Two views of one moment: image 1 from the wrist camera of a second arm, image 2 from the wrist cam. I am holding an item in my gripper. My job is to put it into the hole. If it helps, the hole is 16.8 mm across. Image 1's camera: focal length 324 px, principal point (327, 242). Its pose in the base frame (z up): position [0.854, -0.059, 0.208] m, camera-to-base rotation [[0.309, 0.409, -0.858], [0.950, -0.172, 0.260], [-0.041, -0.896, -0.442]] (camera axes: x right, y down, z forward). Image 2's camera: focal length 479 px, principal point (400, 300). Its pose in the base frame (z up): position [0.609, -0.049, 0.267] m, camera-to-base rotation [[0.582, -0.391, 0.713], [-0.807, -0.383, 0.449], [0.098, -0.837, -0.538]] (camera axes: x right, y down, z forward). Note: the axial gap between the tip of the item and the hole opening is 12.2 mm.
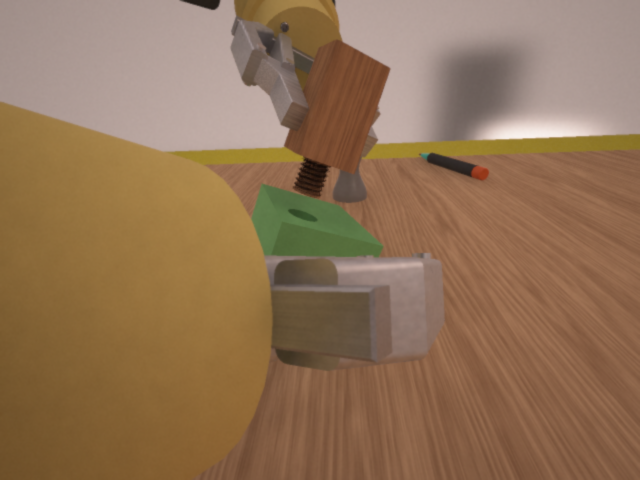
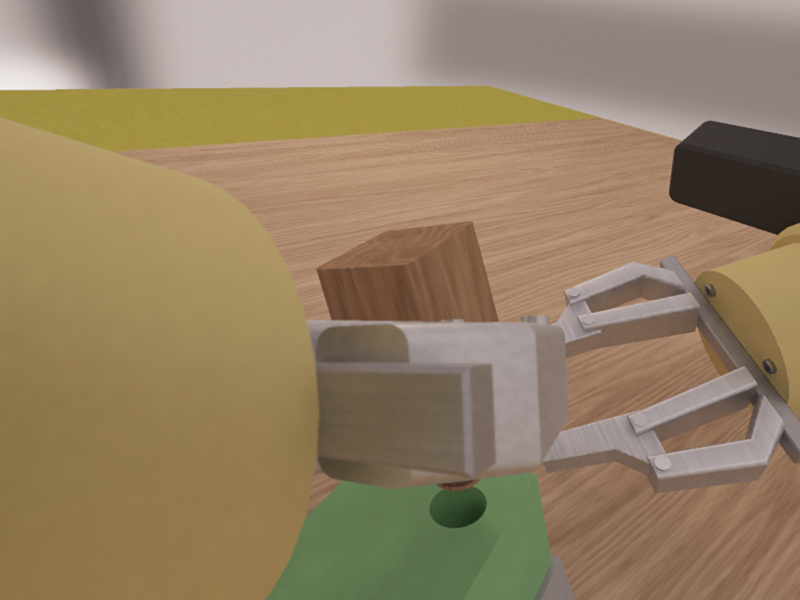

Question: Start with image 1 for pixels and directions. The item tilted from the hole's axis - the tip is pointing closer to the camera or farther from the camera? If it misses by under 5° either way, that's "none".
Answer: none
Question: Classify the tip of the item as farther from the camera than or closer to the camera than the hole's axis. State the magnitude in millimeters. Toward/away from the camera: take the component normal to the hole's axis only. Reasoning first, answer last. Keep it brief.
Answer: Image 1: tip at (306, 193), hole at (303, 215)
Image 2: tip at (458, 471), hole at (457, 505)
Let g be the gap along the axis, d the offset away from image 1's camera, and s the offset to the right in image 1
s ≈ -2.2 mm
In image 1 it looks 11.4 mm out along the axis: 0.97 g + 0.25 d = 11.4
In image 2 it looks 2.6 mm across the axis (right is positive): -0.87 d - 0.5 s = 2.6
Solving: g = 12.2 mm, d = -1.7 mm
=> Closer, 1.7 mm
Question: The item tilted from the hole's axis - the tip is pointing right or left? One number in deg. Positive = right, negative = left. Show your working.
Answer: Tip at (306, 193)
50 mm back along its center line: (340, 95)
If it were straight, that would be at (340, 94)
The difference has a component of 0.3 px right
At about 2.11 px/mm, that's 0.3 / 2.11 = 0.1 mm
Its rear end leans asin(0.1 / 50) = 0° that way
=> 0
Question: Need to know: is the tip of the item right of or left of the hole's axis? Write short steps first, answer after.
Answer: Tip at (306, 193), hole at (303, 215)
Gap along the axis ≈ 12.2 mm
Pushed straight in, it lands at (298, 214)
Its miss has a component of 4.2 px left
Scale that way ≈ 1.88 px/mm
Offset = 4.2 / 1.88 = 2.2 mm
=> Left
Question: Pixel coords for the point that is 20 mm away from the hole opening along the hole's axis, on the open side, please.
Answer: (315, 180)
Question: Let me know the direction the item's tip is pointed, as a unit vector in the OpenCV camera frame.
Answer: [-0.34, 0.90, 0.27]
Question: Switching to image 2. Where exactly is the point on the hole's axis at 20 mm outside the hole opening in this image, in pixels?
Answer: (443, 448)
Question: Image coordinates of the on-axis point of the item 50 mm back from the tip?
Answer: (413, 310)
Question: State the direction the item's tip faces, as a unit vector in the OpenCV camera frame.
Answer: [0.26, 0.91, 0.33]
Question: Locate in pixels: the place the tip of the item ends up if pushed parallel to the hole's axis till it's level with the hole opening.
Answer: (467, 505)
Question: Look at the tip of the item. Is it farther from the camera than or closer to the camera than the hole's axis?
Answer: Closer
